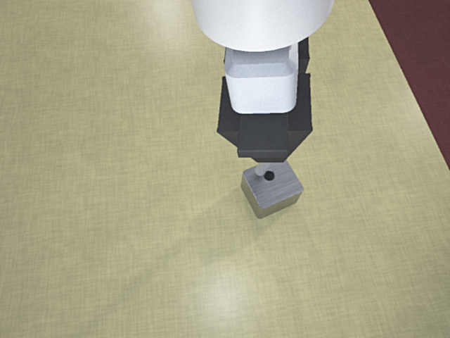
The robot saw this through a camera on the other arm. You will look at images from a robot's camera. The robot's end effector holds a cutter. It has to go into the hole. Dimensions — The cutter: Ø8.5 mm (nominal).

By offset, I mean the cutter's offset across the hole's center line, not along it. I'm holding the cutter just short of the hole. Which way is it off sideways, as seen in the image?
Left.
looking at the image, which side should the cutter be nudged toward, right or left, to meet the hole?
right
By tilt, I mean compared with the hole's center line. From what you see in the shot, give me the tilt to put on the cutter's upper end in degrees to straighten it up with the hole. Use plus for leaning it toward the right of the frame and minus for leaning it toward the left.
-5°
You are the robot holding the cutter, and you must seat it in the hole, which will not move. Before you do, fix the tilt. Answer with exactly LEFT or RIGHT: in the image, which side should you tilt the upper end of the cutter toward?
LEFT
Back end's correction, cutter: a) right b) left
b
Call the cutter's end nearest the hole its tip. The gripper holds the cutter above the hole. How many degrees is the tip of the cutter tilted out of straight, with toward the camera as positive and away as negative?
-7°
